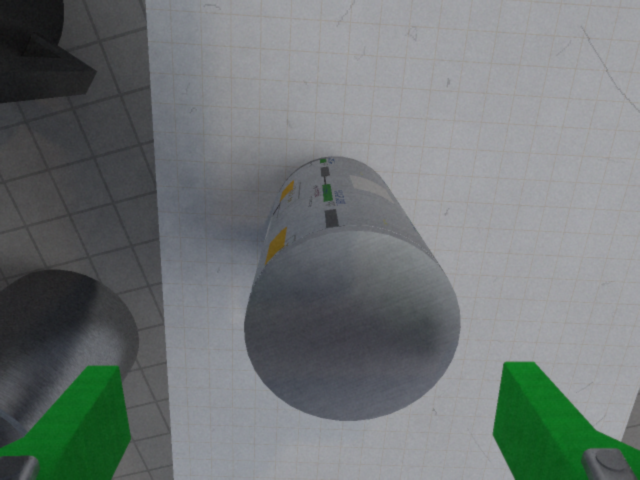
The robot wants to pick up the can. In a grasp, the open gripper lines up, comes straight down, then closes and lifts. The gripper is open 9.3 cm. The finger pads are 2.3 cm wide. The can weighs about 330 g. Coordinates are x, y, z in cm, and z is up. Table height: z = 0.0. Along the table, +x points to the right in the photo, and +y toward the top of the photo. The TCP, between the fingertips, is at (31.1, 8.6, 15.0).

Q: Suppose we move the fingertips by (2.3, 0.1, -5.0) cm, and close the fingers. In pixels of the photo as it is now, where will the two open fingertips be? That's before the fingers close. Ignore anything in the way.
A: (245, 304) and (510, 302)

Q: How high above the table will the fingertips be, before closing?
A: 10.0 cm

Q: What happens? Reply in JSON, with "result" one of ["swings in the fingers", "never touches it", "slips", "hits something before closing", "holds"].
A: {"result": "holds"}

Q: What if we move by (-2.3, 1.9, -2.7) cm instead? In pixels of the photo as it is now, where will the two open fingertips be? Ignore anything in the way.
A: (70, 288) and (393, 286)

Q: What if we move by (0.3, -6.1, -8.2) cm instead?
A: (218, 394) and (421, 392)

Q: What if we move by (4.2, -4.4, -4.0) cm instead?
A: (300, 429) and (557, 426)

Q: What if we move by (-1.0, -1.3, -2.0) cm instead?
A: (124, 394) and (435, 390)

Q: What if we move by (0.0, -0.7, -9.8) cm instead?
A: (208, 271) and (415, 270)
